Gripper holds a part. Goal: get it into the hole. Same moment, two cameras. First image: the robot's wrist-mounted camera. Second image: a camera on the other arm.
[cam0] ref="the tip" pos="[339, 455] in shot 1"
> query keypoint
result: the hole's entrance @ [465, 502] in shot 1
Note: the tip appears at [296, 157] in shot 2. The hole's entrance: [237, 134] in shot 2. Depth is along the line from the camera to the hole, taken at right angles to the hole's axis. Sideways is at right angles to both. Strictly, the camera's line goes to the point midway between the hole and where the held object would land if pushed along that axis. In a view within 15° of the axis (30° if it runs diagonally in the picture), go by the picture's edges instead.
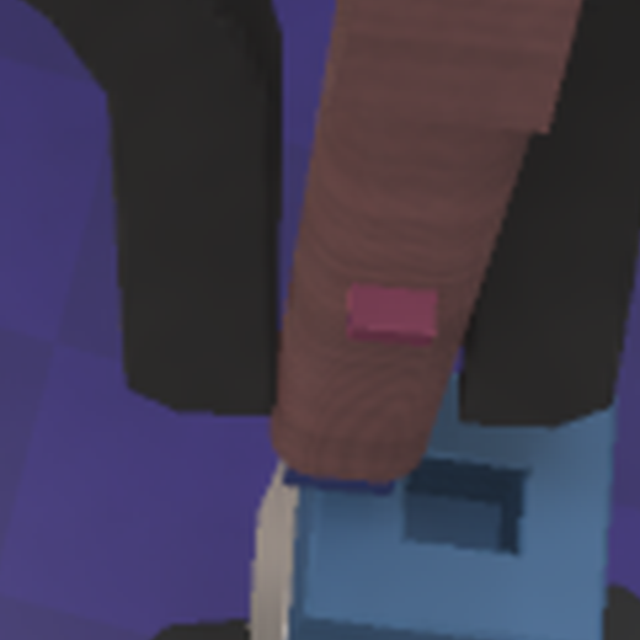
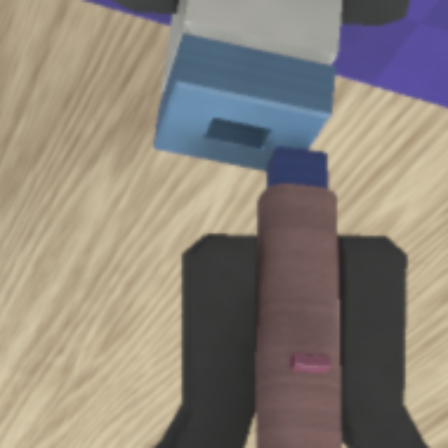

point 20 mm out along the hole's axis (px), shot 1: [573, 331]
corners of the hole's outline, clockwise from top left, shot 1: [410, 452], [525, 468], [519, 552], [403, 536]
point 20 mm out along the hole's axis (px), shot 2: [216, 308]
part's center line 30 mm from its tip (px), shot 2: [297, 425]
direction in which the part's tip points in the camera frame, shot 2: [0.03, -0.95, 0.31]
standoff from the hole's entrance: 0 mm
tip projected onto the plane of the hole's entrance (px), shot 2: [297, 153]
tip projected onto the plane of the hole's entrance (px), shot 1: [338, 459]
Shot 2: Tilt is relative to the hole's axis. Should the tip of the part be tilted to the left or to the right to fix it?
The tip should be tilted to the right.
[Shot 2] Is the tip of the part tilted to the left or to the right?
The tip is tilted to the left.
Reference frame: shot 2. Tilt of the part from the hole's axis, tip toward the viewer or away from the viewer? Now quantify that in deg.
toward, 1°
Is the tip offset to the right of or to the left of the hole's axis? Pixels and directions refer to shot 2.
right
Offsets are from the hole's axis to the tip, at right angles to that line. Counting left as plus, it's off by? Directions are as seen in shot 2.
-7 mm
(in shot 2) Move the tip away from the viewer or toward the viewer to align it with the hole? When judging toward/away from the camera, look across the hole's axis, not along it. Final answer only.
toward
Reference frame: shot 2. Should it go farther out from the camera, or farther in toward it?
Farther in toward the camera, 3 mm.
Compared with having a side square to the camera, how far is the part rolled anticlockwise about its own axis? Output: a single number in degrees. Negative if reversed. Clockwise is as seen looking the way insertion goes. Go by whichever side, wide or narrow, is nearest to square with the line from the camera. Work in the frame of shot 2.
-16
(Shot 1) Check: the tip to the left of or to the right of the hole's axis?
left
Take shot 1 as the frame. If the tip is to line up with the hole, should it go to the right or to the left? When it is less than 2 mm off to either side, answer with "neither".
right
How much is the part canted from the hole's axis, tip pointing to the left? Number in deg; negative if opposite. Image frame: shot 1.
-5
